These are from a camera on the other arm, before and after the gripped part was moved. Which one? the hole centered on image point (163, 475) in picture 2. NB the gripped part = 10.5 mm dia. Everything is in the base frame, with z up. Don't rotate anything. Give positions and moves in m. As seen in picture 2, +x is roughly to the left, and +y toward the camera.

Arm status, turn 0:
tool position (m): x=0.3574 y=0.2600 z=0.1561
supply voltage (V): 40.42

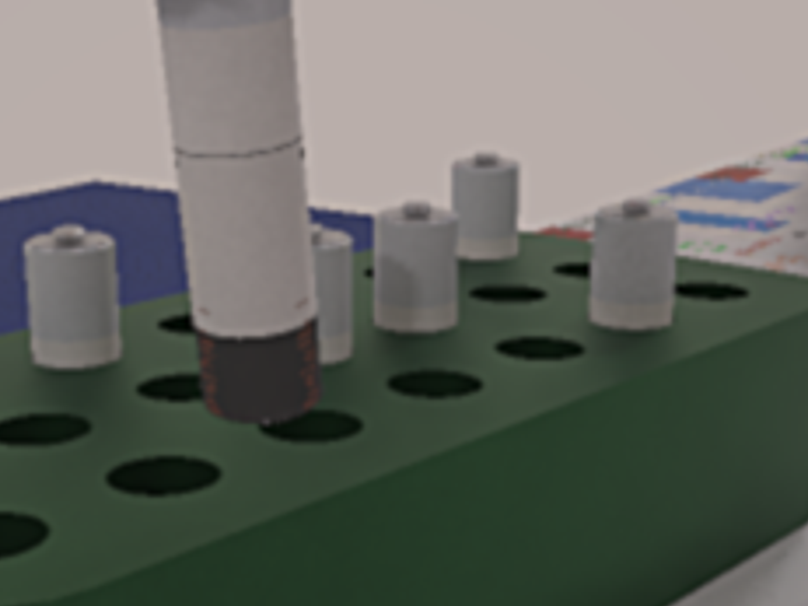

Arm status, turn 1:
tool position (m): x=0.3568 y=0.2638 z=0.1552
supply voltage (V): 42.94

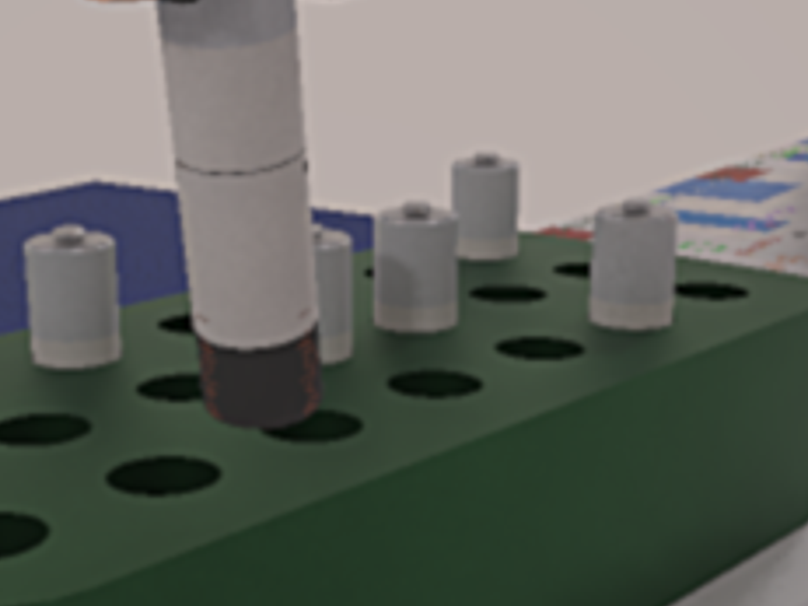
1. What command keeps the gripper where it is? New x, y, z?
x=0.3568 y=0.2638 z=0.1552
